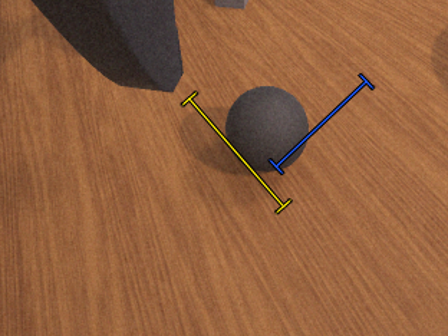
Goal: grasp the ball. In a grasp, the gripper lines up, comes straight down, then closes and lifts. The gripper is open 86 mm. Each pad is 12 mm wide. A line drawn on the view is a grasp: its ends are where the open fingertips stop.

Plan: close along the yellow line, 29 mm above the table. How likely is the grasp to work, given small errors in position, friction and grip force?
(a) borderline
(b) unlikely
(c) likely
b
